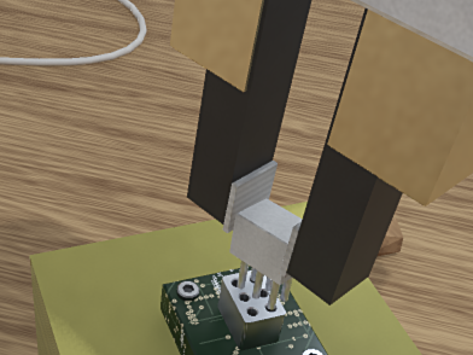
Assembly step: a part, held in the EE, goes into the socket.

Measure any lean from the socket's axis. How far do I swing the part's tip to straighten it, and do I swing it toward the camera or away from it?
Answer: 8°, away from the camera
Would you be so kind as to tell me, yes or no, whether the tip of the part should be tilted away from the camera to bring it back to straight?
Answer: Yes
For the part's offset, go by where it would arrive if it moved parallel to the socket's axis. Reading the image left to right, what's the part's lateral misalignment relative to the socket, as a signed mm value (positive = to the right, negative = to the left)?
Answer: +2.0 mm
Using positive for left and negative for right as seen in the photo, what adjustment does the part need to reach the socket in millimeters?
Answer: +2.0 mm
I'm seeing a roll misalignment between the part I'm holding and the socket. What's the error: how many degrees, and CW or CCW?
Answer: 24° CCW
